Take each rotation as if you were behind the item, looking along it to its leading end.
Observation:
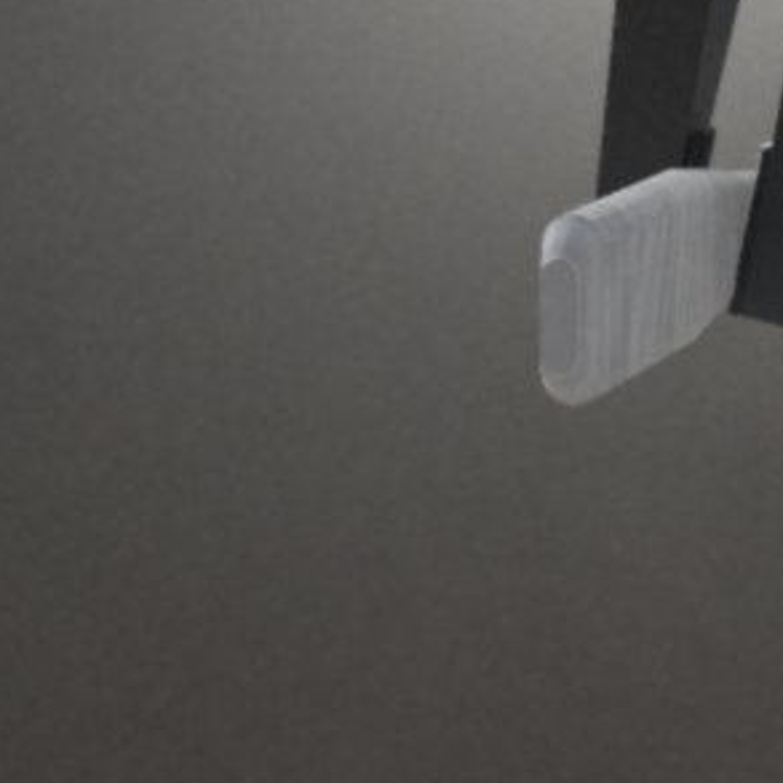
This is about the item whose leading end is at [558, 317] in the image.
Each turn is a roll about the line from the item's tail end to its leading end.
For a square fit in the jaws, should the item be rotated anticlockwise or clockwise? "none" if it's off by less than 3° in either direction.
anticlockwise
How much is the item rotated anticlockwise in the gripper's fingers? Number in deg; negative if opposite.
-11
